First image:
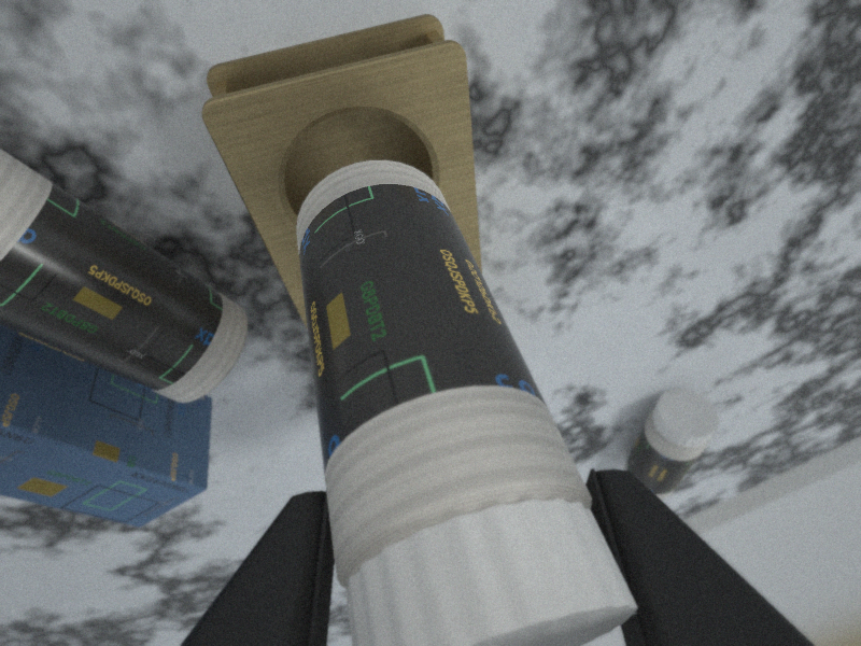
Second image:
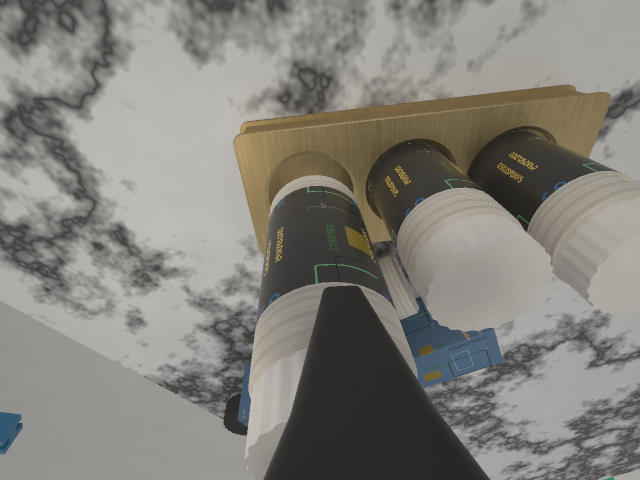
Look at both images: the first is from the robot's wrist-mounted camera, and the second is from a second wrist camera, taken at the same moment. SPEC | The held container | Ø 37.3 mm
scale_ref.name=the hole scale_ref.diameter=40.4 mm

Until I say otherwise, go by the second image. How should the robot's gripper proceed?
It's lined up and straight, so slide it straight in.
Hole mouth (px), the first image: x=362, y=187
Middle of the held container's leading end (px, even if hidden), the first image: x=373, y=226
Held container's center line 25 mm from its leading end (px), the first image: x=393, y=293
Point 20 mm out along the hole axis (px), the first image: x=375, y=230
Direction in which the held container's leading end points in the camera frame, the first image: [-0.25, -0.71, 0.66]
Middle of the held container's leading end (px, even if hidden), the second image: x=314, y=214
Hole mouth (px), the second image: x=311, y=196
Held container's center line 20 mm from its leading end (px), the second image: x=317, y=241
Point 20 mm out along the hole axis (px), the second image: x=313, y=217
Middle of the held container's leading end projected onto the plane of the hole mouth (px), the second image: x=312, y=196
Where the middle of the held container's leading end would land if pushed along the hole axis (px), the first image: x=362, y=189
